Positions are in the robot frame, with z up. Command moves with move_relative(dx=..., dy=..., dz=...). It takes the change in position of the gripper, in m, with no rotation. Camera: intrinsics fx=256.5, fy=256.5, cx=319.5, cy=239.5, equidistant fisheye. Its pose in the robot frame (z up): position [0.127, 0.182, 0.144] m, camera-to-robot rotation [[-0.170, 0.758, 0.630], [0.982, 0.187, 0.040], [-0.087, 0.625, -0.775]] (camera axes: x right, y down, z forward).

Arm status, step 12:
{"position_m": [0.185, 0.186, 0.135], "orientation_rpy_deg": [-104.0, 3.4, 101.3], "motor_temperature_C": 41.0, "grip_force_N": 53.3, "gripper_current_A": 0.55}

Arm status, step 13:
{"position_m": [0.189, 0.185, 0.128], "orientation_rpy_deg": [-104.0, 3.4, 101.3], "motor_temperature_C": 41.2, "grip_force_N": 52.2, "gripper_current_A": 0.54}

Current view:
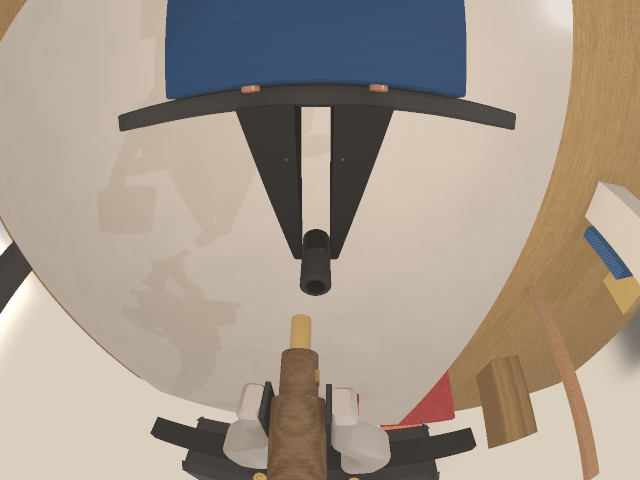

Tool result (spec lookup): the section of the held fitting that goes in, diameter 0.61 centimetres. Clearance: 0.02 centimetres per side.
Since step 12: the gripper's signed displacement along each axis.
[0.004, -0.001, -0.007]
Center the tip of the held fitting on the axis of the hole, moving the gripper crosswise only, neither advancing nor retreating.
move_relative(dx=-0.004, dy=0.004, dz=0.000)
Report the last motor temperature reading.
41.2 C
